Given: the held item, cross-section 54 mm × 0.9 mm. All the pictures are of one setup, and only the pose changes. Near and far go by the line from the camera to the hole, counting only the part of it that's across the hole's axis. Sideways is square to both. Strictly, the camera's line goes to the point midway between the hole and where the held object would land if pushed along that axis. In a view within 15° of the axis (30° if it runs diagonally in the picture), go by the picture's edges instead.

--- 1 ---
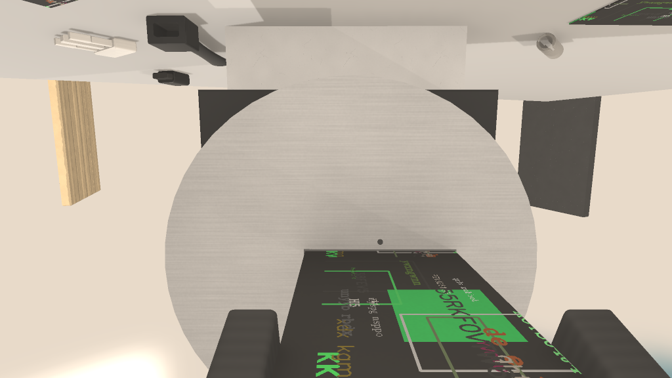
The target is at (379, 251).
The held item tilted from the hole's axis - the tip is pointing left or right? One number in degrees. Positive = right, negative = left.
-0.2
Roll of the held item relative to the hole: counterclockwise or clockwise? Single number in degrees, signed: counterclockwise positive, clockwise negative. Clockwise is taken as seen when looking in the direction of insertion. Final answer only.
0.0
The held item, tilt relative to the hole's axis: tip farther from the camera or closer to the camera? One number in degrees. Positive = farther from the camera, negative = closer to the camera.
-0.1
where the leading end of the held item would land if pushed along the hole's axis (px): (379, 251)
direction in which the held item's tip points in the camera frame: [0.00, -0.15, 0.99]

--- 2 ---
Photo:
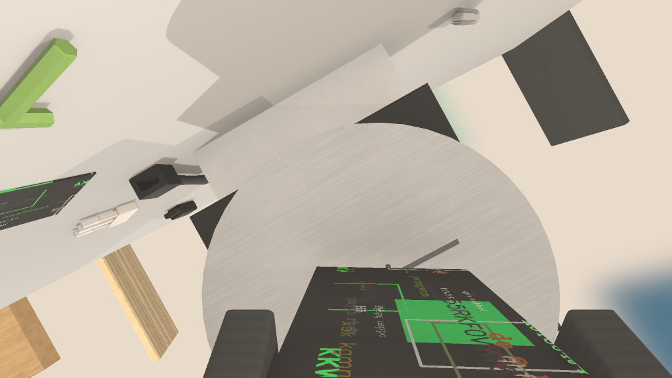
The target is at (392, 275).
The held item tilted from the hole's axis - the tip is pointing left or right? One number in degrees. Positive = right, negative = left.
0.0
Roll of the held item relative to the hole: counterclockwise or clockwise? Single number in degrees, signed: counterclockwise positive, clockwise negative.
-29.1
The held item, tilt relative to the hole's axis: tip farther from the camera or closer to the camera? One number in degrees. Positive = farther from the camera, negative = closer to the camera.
0.0
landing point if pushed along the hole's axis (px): (389, 265)
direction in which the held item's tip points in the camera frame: [0.06, -0.04, 1.00]

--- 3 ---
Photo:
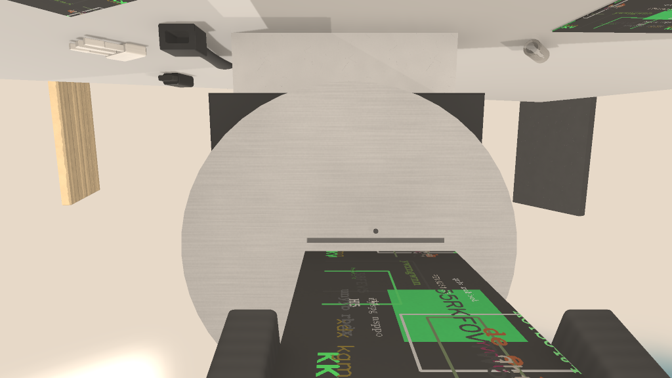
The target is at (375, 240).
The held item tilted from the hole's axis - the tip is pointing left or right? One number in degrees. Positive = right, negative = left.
0.0
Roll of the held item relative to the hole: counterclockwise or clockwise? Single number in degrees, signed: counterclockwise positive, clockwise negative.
0.0
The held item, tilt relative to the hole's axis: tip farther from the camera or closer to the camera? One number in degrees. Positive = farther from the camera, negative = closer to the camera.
0.0
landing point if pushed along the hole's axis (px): (375, 240)
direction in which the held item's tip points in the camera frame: [0.00, -0.15, 0.99]

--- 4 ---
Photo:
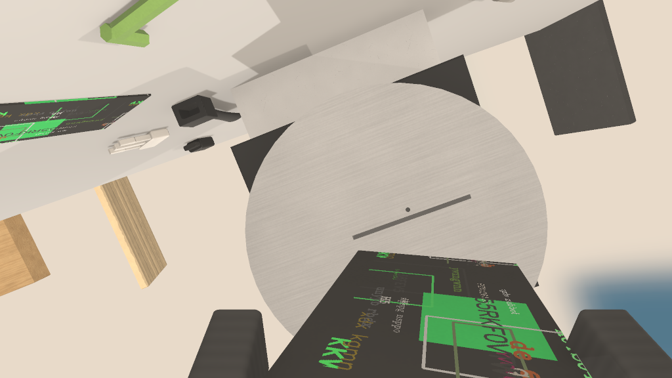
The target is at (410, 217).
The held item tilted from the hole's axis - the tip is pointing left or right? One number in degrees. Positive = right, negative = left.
+12.4
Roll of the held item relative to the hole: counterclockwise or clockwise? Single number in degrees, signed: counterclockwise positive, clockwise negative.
-21.0
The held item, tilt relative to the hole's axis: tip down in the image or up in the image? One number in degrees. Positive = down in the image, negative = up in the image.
+1.0
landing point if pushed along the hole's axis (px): (417, 232)
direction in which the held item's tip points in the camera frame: [0.27, -0.12, 0.96]

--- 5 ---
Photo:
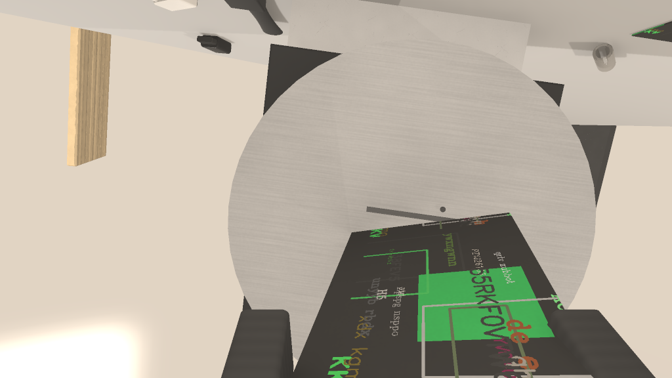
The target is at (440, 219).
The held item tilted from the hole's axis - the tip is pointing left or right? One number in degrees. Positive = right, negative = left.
+11.7
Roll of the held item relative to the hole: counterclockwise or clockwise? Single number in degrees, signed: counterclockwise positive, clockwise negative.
+20.5
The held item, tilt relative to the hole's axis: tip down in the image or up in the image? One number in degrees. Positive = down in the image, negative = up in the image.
-11.1
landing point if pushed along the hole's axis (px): (421, 219)
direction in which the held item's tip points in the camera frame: [0.22, -0.33, 0.92]

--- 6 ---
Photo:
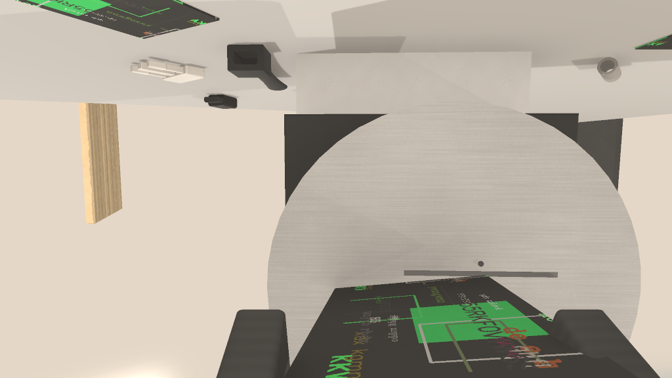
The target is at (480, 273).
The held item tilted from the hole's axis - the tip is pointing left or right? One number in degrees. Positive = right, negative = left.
+5.3
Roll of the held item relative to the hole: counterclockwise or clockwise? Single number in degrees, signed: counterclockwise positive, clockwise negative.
+7.3
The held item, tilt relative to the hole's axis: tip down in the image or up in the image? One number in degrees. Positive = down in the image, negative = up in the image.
+7.8
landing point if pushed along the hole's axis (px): (407, 280)
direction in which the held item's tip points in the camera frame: [0.13, 0.04, 0.99]

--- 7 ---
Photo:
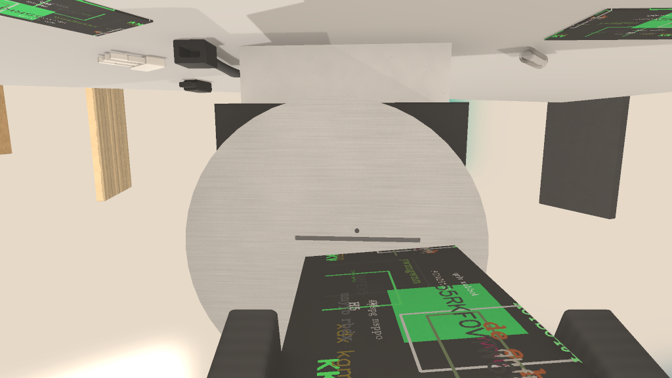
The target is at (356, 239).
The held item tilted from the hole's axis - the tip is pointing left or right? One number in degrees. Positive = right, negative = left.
-3.9
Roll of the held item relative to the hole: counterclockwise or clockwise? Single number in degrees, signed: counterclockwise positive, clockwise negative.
+4.6
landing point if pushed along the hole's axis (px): (376, 231)
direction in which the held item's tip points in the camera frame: [0.00, -0.15, 0.99]

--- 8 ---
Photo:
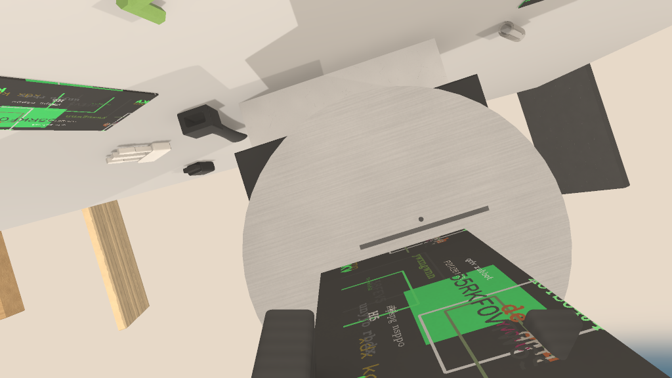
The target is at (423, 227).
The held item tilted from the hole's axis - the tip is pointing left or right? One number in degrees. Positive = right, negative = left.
-2.8
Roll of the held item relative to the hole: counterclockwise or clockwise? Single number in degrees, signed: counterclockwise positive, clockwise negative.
+0.2
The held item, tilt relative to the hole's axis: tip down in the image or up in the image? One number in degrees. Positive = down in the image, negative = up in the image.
-8.5
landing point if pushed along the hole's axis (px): (387, 243)
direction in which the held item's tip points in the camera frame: [0.00, -0.15, 0.99]
